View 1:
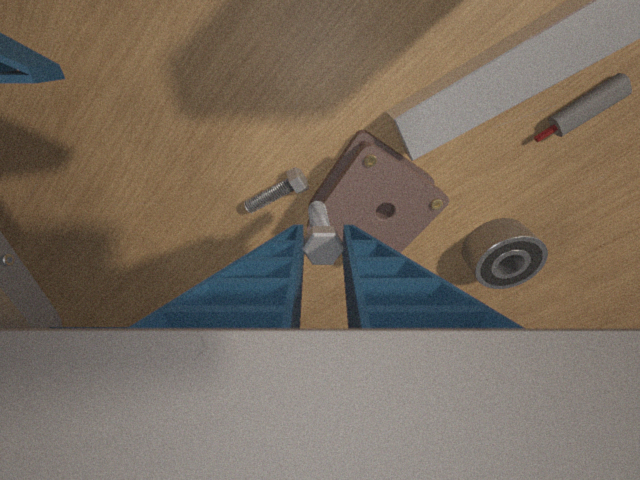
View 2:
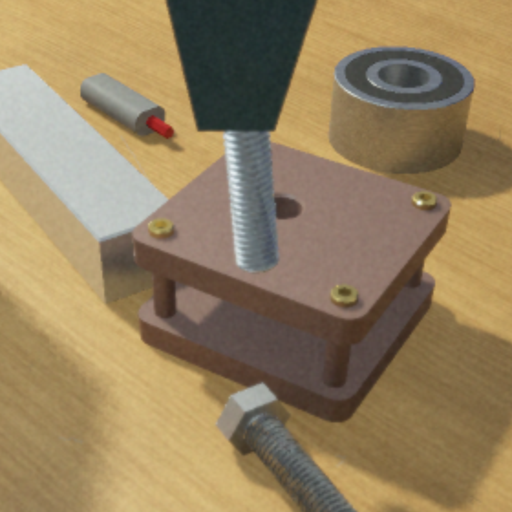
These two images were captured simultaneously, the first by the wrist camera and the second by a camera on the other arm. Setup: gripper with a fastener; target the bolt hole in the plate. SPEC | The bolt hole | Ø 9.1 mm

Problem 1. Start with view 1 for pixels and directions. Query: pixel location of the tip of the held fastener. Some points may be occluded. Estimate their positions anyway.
(317, 208)
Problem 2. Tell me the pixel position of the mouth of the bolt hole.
(385, 211)
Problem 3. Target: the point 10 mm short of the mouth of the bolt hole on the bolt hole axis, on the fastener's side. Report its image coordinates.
(389, 222)
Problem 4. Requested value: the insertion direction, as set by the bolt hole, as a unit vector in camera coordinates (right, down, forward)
[0.00, -0.57, 0.82]
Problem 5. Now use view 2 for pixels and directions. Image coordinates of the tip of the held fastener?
(257, 262)
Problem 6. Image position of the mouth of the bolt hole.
(281, 205)
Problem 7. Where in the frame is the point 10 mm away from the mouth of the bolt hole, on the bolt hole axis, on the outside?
(284, 164)
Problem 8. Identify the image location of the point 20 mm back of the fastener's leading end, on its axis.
(249, 162)
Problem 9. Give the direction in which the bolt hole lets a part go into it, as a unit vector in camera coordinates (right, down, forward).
[-0.02, 0.72, 0.69]
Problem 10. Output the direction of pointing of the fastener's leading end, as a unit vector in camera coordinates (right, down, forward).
[0.08, 0.77, 0.64]
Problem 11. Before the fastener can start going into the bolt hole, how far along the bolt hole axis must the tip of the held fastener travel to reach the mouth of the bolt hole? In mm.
9 mm
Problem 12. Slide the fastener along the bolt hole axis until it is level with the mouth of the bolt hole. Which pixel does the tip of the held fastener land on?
(256, 300)
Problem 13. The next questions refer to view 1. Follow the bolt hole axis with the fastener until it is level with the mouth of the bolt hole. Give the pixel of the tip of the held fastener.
(317, 199)
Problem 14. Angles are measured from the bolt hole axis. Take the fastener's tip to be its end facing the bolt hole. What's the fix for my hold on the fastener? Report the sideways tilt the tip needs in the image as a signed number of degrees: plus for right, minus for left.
5°
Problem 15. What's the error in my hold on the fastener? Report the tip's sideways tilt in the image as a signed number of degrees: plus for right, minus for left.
-5°
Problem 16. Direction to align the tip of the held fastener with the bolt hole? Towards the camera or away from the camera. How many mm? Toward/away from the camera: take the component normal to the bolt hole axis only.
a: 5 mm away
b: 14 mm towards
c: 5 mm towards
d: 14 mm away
d
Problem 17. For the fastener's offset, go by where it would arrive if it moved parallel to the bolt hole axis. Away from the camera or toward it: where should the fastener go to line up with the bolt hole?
Away from it
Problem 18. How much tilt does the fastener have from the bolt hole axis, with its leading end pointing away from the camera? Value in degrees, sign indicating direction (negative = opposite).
5
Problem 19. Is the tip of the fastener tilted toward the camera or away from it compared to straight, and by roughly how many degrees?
Away from the camera, 5°
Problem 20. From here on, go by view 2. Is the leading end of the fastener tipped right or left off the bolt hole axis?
Right
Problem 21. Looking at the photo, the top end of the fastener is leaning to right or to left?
left
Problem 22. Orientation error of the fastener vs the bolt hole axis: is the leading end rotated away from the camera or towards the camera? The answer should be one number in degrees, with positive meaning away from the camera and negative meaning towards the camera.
-4
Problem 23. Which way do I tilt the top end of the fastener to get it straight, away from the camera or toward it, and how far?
Toward the camera, 4 degrees
